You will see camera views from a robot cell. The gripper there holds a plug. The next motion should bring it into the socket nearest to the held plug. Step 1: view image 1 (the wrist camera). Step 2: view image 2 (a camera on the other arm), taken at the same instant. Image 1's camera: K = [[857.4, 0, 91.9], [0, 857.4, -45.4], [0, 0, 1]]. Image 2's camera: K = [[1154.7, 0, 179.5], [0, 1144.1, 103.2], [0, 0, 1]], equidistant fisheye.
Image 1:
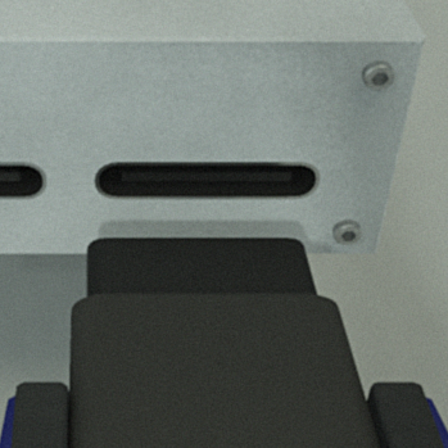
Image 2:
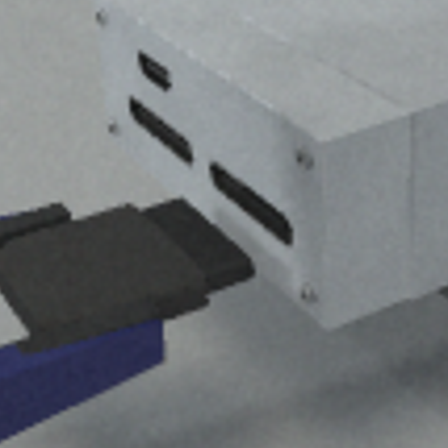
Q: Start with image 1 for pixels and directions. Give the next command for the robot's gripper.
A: Shift the plug 0.0031 m to the right and 0.0061 m nearer to the camera. Then push it straight in.
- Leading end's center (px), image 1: [195, 250]
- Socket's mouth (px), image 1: [207, 180]
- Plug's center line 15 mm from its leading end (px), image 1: [207, 344]
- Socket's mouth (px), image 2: [249, 201]
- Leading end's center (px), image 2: [215, 235]
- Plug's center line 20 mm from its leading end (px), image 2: [123, 266]
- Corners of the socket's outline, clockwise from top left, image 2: [209, 158], [291, 222], [291, 249], [211, 183]
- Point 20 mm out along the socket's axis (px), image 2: [157, 232]
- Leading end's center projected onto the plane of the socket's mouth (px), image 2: [245, 225]
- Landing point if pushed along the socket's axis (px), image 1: [190, 214]
